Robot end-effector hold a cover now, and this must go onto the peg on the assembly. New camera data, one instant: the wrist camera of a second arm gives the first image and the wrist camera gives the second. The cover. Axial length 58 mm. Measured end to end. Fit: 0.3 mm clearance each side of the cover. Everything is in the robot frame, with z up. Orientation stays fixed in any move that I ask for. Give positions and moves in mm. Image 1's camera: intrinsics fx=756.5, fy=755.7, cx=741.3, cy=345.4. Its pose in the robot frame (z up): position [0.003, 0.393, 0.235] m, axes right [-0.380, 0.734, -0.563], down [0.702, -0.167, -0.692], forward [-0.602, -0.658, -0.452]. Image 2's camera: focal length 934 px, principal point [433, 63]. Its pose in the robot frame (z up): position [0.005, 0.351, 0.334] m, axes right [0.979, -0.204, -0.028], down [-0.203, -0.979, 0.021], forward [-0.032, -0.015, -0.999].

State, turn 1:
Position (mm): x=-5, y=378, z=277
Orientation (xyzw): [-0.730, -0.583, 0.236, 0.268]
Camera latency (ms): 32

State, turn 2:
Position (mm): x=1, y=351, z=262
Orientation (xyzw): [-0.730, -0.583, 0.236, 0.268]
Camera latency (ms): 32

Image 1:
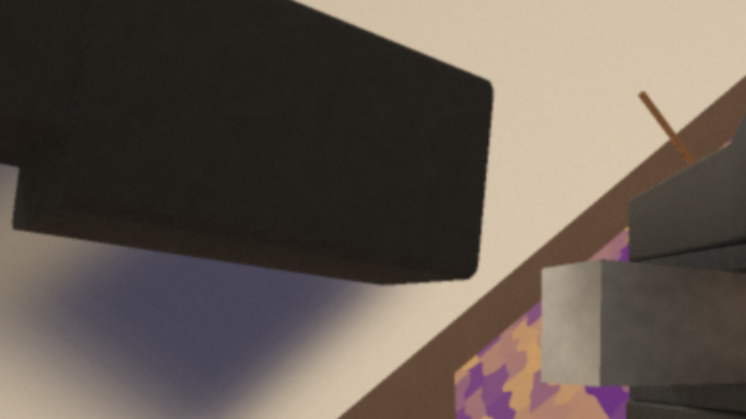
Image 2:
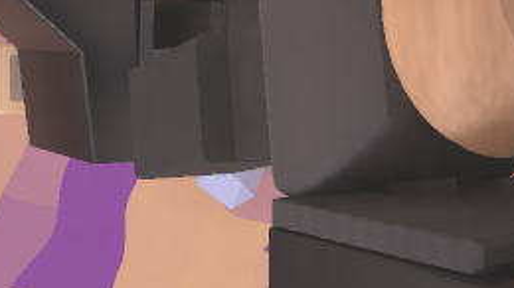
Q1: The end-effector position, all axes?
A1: x=1, y=351, z=262
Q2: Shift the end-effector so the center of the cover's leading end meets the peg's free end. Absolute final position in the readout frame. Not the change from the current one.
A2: x=3, y=355, z=251
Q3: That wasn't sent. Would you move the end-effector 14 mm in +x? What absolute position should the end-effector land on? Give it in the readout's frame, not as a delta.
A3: x=15, y=351, z=262
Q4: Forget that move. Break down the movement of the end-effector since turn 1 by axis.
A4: x=6, y=-27, z=-15
